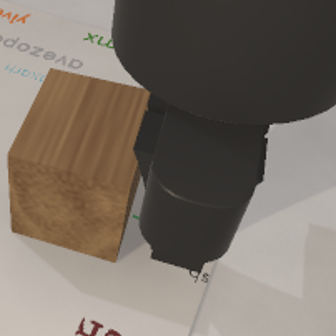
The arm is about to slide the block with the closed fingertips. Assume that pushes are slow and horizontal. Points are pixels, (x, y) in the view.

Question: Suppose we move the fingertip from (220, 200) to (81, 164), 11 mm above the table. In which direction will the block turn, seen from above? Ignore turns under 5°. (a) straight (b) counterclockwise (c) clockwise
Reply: b
